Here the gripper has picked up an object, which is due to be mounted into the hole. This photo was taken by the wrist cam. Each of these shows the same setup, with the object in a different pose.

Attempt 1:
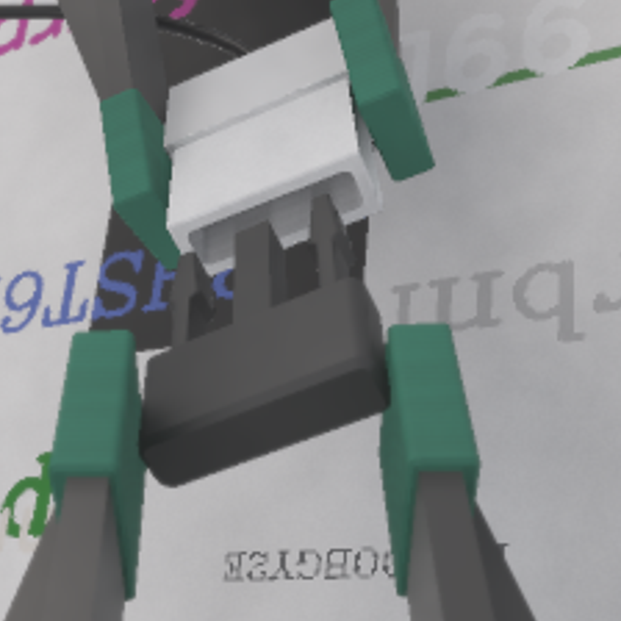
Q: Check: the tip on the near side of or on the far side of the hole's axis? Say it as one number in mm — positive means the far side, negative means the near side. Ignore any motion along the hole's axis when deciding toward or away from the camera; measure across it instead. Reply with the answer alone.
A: -5
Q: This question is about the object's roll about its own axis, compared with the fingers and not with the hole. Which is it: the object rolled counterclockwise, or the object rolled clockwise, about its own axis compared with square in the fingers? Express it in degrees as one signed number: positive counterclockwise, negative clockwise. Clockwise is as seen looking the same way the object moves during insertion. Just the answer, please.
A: 24
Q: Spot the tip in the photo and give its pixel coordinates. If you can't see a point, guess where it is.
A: (259, 240)
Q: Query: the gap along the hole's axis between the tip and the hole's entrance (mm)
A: 14

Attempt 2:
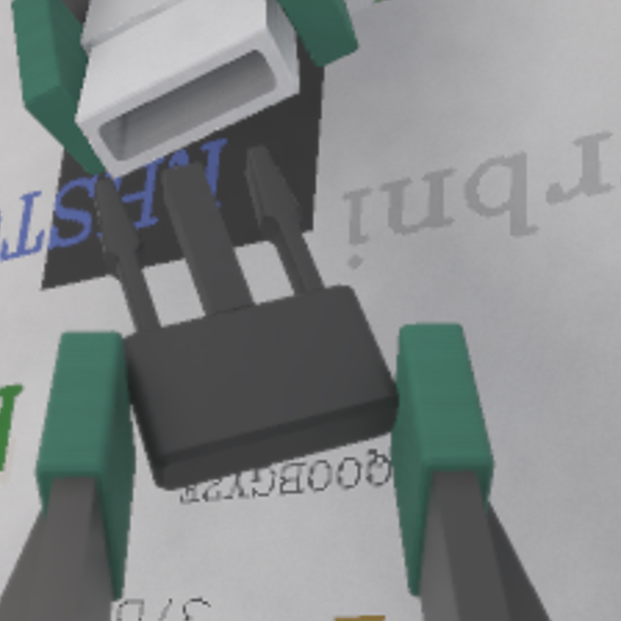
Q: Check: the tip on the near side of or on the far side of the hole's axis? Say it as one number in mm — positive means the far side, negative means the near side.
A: 0
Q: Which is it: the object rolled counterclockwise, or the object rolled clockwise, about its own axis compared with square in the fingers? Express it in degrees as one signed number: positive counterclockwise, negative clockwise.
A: -3
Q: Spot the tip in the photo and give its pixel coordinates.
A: (180, 177)
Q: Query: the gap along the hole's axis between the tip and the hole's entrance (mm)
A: 21

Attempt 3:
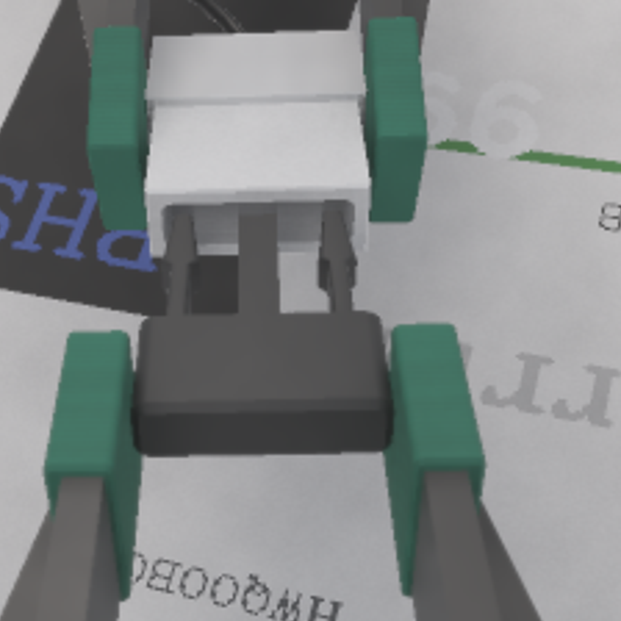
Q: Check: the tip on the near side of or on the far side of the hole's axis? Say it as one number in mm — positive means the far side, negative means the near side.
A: 0
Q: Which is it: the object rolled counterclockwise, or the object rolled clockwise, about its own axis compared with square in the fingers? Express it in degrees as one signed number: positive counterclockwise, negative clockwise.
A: 0
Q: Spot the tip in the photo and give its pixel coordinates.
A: (258, 229)
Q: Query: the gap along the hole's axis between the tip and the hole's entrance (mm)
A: 2
